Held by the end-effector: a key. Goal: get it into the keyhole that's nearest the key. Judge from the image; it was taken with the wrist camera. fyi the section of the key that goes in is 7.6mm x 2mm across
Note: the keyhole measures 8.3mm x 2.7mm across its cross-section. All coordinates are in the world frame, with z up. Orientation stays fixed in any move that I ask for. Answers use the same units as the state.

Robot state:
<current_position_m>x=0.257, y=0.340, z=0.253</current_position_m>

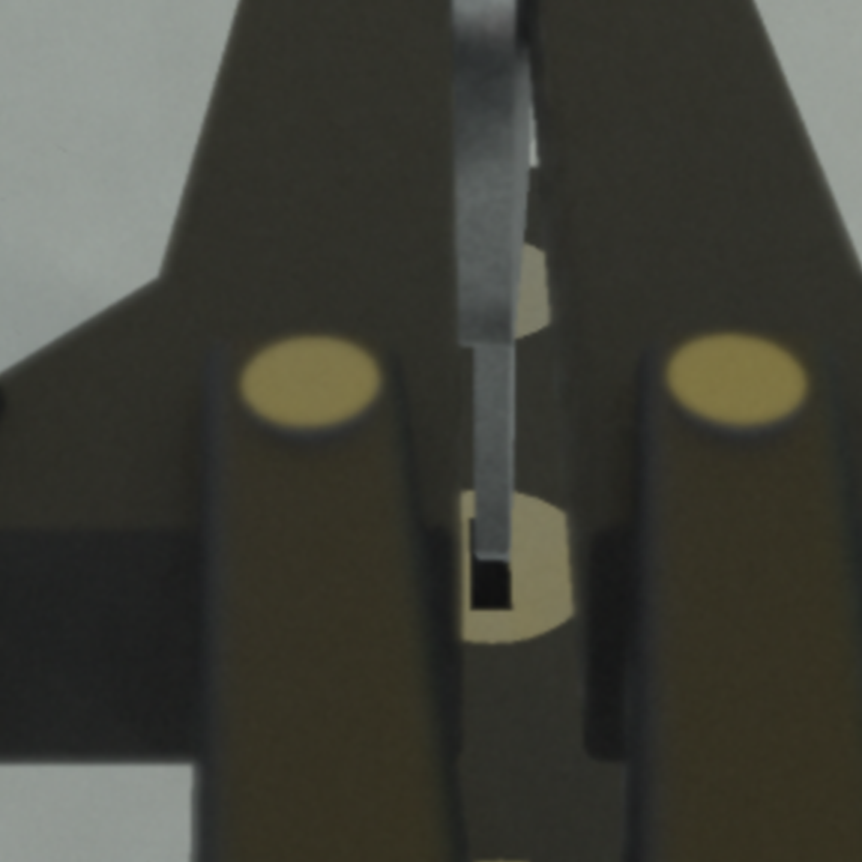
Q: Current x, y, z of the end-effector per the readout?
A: x=0.257, y=0.340, z=0.253
